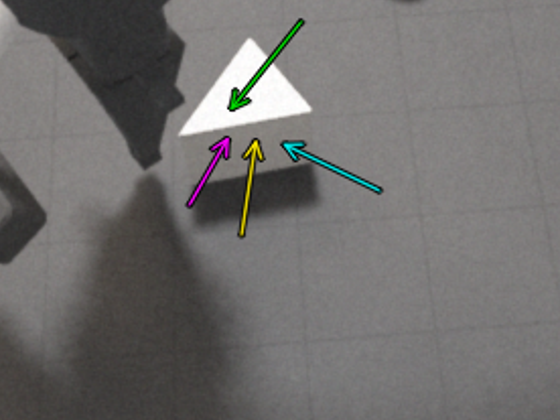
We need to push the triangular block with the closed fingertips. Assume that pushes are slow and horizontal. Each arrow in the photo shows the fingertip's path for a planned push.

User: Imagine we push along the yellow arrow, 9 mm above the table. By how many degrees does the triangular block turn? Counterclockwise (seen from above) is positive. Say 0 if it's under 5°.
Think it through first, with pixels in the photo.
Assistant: The push goes from [241, 235] to [255, 141].
In the photo, it goes mostly up.
The center of mass is at [250, 120]. Projected to the push's height, it's at [252, 136].
The push's line passes through the center of mass.
Pushing up, through the center of mass, slides it with almost no turn.
Answer: 0
